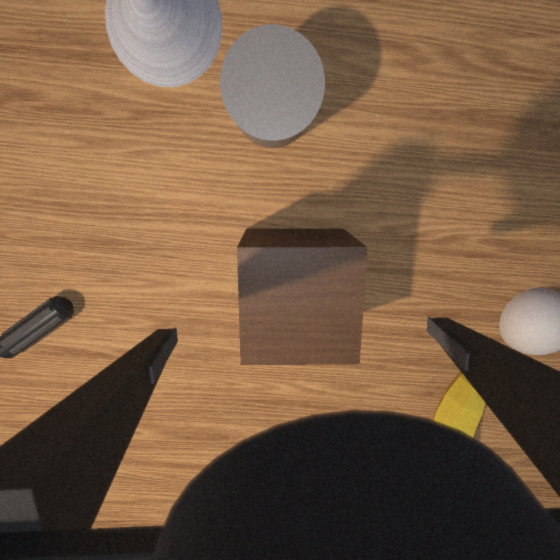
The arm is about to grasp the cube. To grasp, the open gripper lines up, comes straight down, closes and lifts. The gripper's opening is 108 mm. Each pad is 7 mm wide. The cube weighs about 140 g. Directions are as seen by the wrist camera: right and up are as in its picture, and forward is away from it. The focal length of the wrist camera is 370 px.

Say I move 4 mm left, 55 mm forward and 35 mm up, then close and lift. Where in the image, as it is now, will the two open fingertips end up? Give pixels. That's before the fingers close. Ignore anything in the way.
(197, 259) and (382, 251)

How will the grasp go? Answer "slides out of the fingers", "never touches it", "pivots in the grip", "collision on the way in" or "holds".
holds

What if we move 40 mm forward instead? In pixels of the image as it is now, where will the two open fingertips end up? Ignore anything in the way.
(197, 323) and (397, 315)

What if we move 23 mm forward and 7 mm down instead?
(189, 341) and (407, 332)
